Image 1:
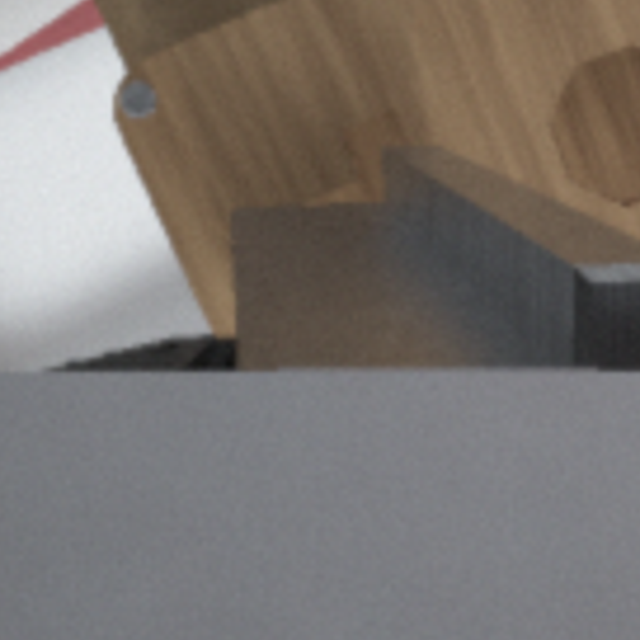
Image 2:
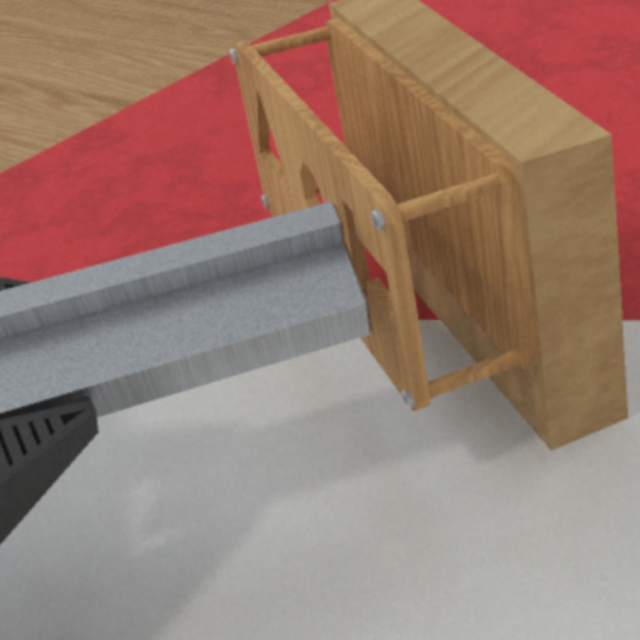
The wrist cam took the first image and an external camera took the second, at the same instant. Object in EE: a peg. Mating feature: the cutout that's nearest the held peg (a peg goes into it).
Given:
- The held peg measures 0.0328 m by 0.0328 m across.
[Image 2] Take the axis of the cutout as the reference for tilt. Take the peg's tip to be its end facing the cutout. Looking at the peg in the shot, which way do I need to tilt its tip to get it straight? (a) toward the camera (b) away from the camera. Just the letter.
b
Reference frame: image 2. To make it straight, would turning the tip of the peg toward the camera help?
No
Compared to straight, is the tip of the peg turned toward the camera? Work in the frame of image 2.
Yes
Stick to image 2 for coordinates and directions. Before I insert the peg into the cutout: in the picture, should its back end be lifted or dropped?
Dropped
